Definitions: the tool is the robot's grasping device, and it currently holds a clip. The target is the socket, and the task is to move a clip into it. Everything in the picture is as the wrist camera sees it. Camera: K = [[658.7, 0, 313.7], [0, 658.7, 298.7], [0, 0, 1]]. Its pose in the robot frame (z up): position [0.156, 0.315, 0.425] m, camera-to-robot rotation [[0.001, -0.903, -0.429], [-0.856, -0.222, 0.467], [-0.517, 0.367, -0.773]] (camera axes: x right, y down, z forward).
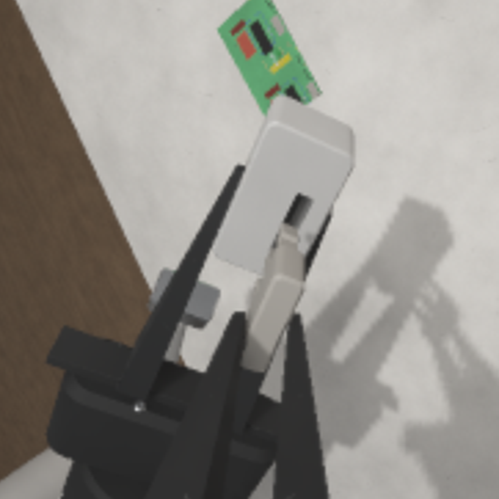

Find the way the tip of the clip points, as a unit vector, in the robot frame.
[0.02, 0.53, -0.85]
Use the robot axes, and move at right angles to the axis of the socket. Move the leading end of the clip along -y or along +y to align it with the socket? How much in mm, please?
-y, 3 mm
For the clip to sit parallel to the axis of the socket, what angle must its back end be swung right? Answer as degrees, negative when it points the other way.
-1.5
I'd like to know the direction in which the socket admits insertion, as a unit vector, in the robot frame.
[0.17, 0.48, -0.86]
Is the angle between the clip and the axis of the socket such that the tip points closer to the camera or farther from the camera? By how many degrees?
Farther, 8.8 degrees
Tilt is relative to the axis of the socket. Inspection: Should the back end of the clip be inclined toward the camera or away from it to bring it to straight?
The back end should be inclined 8.8° away from the camera.
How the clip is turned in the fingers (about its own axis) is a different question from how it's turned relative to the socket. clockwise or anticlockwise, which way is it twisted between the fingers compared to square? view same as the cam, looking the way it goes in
clockwise
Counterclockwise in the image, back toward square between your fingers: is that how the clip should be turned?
Yes
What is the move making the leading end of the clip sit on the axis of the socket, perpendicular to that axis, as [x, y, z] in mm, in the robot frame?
[-0.4, -2.8, -1.6]
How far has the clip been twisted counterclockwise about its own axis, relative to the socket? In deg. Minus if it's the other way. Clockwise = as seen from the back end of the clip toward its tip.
1.0
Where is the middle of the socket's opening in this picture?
[290, 226]
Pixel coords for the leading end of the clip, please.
[276, 256]
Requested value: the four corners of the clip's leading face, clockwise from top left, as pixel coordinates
[281, 222], [298, 229], [270, 289], [254, 282]
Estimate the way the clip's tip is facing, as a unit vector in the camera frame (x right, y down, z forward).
[-0.01, -0.45, 0.89]
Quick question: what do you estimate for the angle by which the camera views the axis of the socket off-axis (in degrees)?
29.0 degrees
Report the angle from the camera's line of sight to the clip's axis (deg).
23.0 degrees
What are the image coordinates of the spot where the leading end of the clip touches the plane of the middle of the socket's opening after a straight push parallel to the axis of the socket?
[281, 225]
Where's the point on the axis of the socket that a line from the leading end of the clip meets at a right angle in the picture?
[286, 257]
